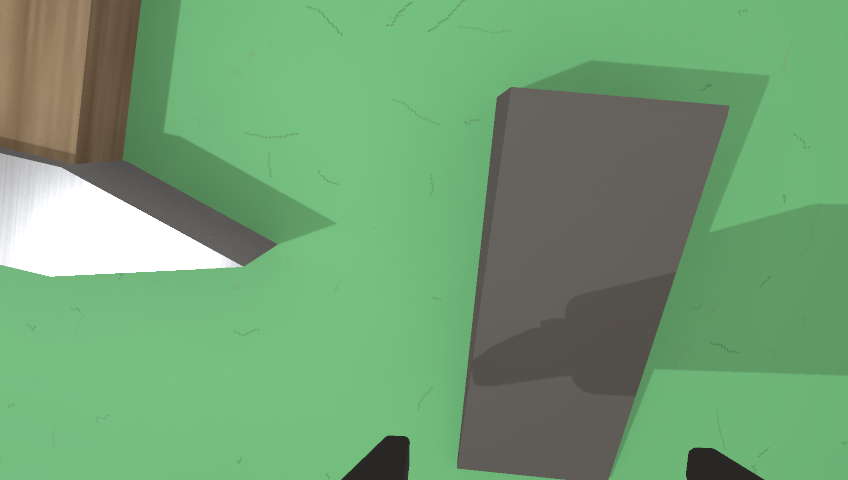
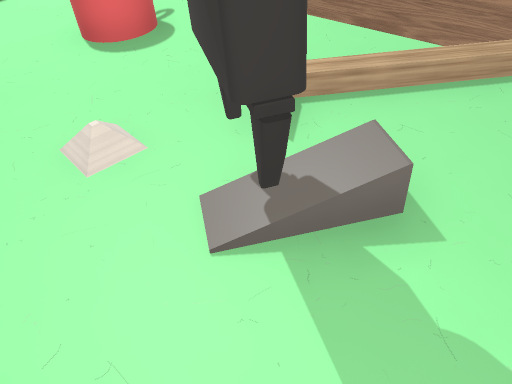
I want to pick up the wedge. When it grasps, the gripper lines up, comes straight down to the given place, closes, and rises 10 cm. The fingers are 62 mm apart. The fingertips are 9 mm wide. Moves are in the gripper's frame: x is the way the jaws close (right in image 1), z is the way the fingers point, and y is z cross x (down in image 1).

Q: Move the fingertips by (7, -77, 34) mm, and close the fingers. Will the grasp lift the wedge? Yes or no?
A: Yes

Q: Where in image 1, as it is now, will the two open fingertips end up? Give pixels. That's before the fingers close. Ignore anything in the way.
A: (447, 112) and (688, 116)

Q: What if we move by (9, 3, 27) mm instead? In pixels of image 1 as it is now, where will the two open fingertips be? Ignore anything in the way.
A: (450, 409) and (679, 418)

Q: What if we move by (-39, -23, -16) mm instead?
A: (205, 385) and (528, 396)

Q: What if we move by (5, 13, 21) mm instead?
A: (432, 452) and (666, 461)
